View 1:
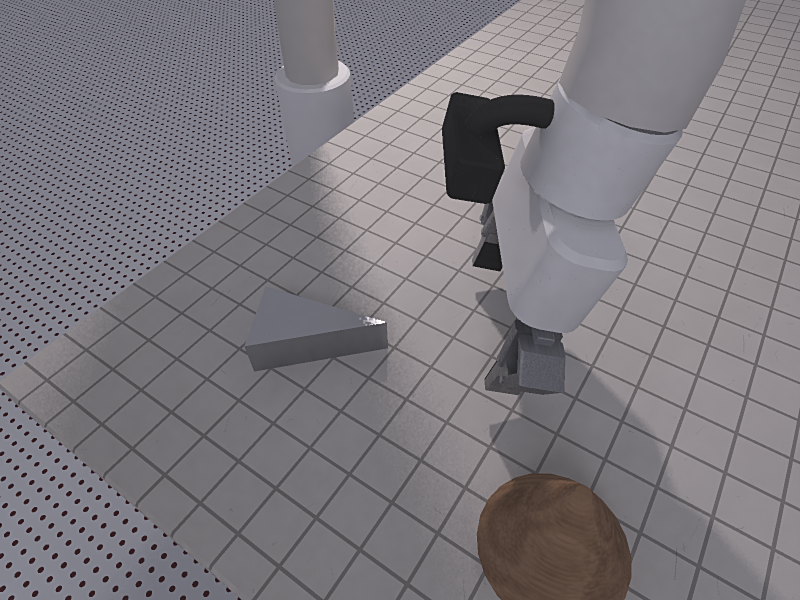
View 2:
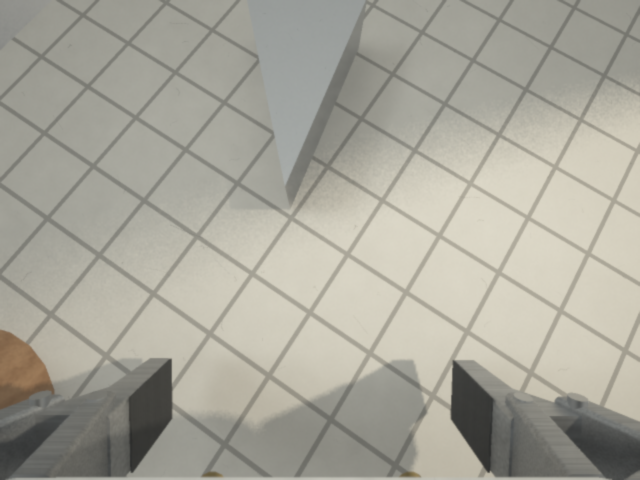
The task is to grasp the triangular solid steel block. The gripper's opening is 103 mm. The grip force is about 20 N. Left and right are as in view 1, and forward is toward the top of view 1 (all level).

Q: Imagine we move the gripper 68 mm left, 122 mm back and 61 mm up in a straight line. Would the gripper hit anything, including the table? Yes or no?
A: No
